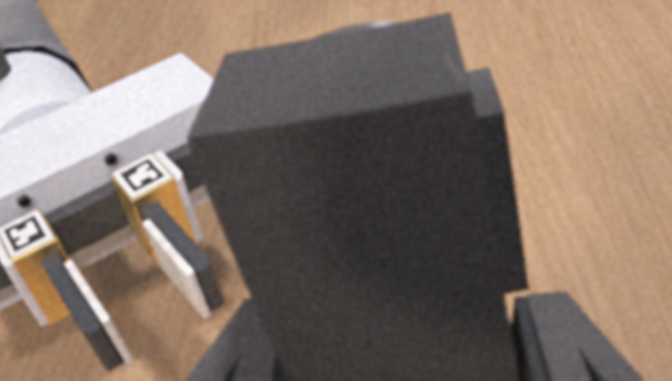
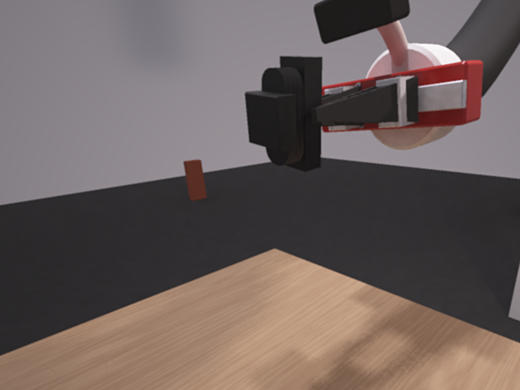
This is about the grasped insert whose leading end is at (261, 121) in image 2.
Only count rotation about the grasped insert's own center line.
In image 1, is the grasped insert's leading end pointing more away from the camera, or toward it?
away
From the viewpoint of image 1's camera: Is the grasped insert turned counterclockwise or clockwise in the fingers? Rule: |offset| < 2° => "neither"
counterclockwise
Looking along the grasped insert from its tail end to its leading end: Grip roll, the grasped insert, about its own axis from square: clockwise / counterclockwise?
counterclockwise
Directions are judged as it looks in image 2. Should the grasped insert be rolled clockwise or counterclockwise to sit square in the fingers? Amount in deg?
11° counterclockwise
